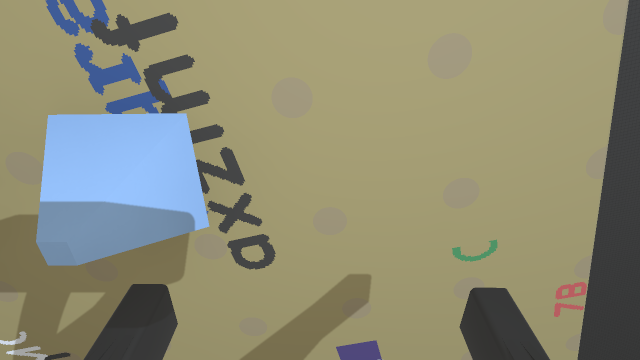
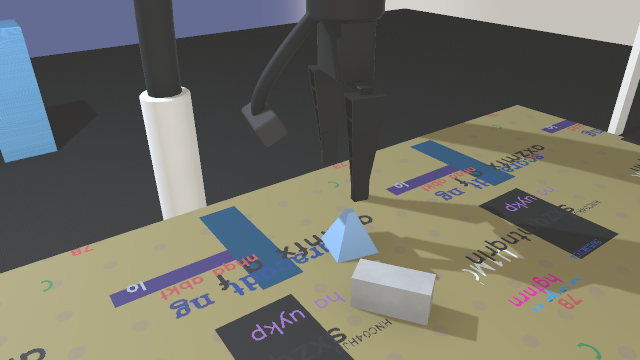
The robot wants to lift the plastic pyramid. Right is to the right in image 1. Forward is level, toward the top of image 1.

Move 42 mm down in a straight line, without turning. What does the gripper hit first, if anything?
The plastic pyramid
